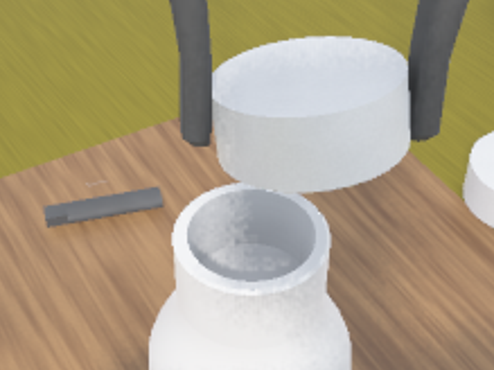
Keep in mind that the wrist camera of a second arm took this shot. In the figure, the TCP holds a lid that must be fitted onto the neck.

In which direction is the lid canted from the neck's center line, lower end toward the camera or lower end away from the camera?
Toward
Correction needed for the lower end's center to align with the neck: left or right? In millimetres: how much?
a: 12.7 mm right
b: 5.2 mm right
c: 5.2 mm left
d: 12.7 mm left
d
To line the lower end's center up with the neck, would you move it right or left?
Left
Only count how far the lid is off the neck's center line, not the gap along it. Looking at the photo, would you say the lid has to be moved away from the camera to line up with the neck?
No
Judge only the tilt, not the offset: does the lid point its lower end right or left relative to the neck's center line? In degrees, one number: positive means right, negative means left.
+8
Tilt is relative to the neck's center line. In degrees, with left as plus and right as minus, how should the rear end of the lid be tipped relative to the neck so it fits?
-8°
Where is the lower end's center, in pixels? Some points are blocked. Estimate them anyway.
(312, 145)
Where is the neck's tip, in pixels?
(251, 233)
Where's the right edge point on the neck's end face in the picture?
(327, 236)
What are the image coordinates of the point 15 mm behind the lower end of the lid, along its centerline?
(306, 79)
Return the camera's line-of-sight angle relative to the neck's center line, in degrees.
45°
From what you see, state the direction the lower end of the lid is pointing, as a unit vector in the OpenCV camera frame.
[0.13, 0.85, 0.51]
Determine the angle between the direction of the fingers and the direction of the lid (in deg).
8°
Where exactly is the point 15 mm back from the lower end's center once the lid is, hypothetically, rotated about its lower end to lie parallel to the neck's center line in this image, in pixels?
(317, 87)
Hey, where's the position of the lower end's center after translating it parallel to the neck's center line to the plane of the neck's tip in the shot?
(306, 230)
